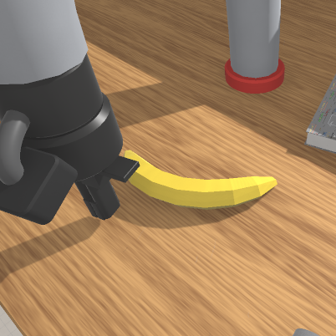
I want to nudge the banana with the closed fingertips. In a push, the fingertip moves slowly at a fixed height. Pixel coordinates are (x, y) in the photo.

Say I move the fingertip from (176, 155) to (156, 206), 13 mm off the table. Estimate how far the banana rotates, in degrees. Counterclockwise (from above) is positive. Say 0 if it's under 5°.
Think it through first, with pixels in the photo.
In the photo, it goes mostly down.
The center of mass is at (186, 185).
The push's line passes left of the center of mass.
Pushing down, left of the center of mass, turns it counterclockwise.
Answer: 38
